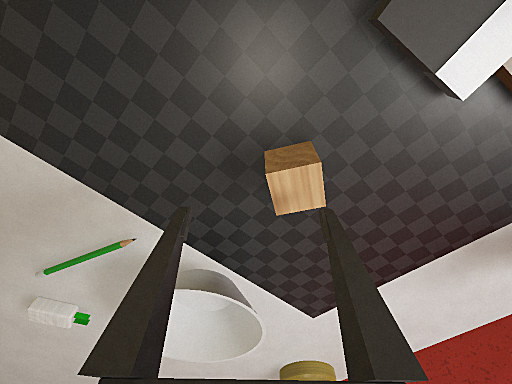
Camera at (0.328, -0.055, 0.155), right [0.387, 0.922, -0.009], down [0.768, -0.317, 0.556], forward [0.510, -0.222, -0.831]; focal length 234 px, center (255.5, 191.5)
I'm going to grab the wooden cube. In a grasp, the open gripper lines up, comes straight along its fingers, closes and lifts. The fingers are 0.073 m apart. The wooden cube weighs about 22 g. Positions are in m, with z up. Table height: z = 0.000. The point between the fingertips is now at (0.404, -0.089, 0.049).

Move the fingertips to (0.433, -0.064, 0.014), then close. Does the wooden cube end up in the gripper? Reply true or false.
false

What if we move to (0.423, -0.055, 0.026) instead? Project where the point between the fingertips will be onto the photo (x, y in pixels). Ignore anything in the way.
(313, 193)

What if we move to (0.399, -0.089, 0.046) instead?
(252, 199)

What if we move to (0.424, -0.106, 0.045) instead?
(242, 235)
